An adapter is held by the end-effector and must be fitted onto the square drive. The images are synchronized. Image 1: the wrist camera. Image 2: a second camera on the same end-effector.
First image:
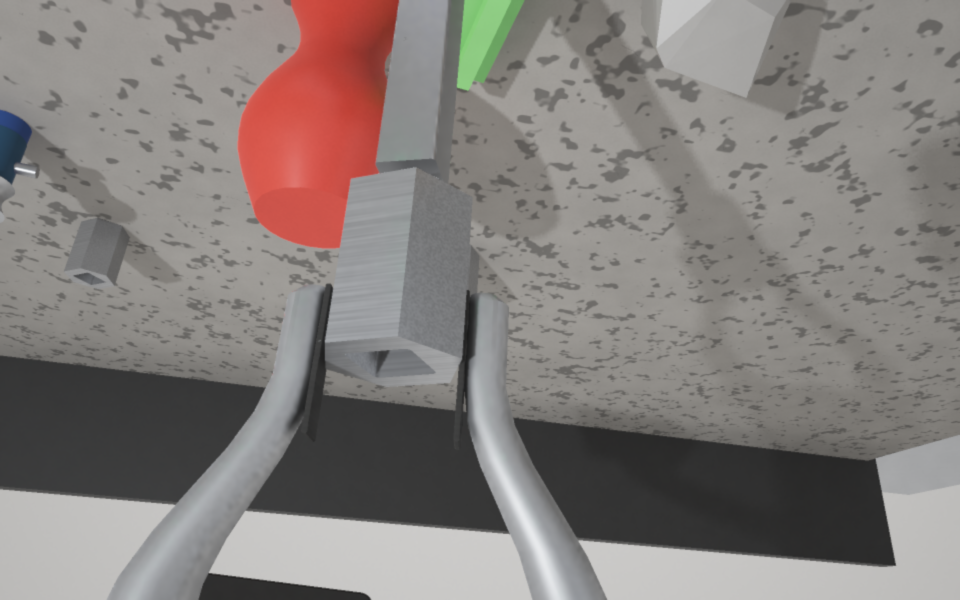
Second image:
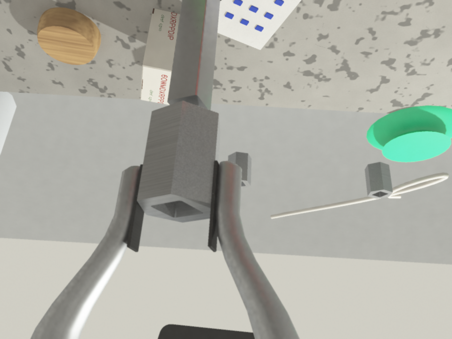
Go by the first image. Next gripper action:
Turn the adapter 9° clockwise, as seen from its tail end. Then guide it straight on.
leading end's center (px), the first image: [409, 205]
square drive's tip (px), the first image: [412, 178]
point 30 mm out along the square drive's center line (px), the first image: [397, 308]
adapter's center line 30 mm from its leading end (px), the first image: [393, 341]
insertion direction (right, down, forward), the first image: [0.05, -0.90, 0.43]
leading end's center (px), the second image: [187, 122]
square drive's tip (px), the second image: [189, 107]
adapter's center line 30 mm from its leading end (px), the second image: [178, 197]
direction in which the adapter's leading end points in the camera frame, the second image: [0.06, -0.90, 0.43]
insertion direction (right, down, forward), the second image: [0.05, -0.90, 0.43]
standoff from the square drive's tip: 6.6 mm
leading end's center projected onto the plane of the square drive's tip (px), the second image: [189, 107]
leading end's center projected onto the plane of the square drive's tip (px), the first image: [412, 179]
